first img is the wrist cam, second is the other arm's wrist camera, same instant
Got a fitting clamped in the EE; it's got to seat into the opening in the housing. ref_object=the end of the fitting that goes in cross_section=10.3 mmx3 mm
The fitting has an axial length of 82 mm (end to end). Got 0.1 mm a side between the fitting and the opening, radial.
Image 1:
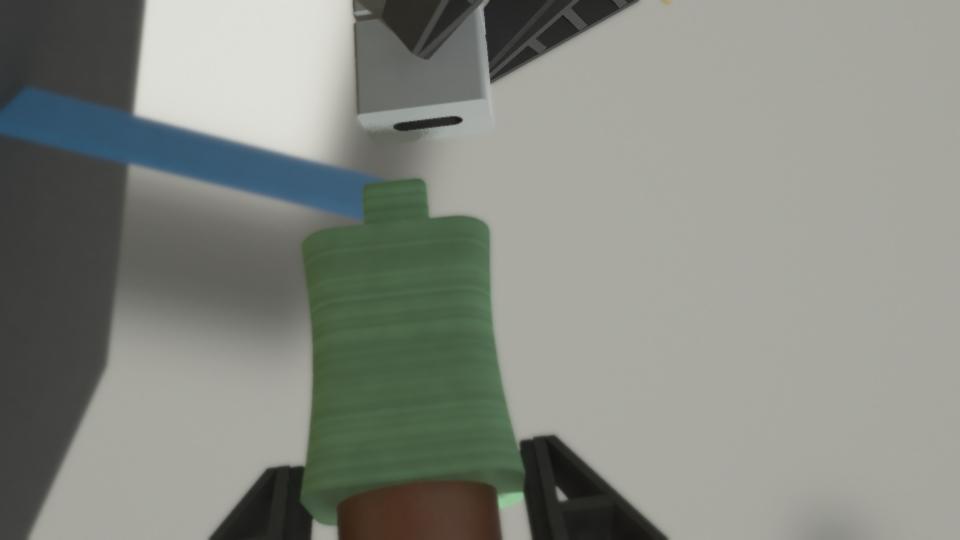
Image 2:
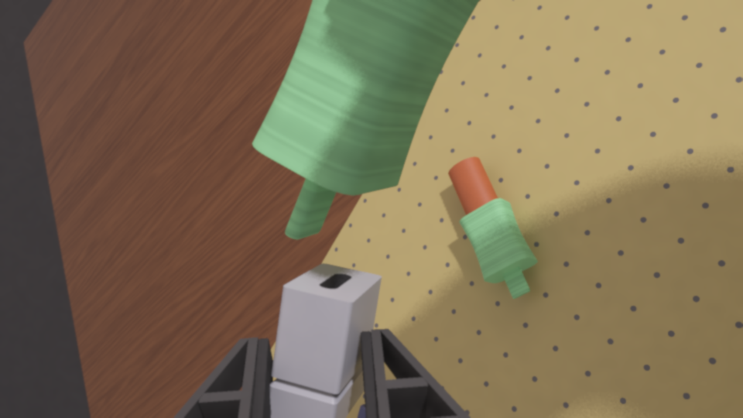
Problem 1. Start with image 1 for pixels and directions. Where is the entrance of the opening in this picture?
[427, 123]
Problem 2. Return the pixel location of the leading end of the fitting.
[394, 185]
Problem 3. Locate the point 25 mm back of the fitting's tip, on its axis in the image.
[404, 324]
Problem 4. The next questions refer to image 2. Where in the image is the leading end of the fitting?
[302, 232]
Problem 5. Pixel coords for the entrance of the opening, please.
[336, 280]
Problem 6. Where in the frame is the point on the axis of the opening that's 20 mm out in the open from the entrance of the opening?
[353, 163]
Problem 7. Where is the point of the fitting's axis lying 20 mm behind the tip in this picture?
[342, 132]
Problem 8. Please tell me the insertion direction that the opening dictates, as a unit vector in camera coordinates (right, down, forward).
[-0.15, 0.98, 0.14]
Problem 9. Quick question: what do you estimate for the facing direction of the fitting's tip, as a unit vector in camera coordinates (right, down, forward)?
[-0.38, 0.88, 0.28]
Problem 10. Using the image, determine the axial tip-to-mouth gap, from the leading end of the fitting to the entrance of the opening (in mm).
5
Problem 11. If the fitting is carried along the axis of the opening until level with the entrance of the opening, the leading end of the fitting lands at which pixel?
[298, 260]
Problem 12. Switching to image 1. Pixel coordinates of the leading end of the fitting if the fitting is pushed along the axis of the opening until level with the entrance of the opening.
[392, 154]
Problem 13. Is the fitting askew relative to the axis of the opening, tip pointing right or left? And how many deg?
1 degree left
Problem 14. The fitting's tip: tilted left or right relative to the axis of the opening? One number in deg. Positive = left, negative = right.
1
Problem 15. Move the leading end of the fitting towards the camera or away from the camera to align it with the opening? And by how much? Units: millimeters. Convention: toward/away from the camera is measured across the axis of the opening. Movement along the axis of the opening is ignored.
11 mm towards
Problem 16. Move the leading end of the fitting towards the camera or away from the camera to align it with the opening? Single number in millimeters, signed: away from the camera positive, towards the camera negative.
-11
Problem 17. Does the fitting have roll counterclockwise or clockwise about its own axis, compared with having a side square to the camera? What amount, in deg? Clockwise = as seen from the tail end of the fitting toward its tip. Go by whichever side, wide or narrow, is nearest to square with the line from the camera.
3 degrees counterclockwise
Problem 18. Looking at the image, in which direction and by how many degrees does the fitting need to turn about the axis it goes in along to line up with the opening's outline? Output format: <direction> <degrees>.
counterclockwise 8
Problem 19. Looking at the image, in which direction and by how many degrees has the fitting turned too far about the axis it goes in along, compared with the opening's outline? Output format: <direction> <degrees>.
clockwise 8
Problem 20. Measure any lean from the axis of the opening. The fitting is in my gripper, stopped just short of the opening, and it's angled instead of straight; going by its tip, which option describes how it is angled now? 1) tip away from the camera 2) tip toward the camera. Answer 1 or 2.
1
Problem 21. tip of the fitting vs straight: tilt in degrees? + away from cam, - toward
+16°
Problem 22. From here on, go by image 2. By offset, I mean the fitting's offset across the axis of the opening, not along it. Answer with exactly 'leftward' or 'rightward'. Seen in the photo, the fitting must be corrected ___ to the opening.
rightward
